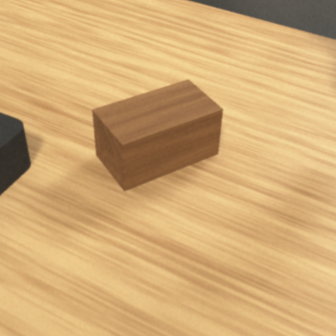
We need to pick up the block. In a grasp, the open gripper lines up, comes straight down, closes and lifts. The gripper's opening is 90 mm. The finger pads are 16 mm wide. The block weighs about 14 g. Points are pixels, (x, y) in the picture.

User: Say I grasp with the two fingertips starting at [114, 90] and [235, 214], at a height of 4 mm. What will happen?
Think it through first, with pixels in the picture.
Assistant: Way in: clear.
The fingers overlap it by 18 mm from their tips.
Width at the pads: 23 mm
Once gripped, the pads press on it head-on.
Weight: about 14 g
Center of mass: [158, 132], 4 mm horizontally from the middle of where it's gripped
The pads can hold that.
Answer: It's held firmly, and lifts cleanly.
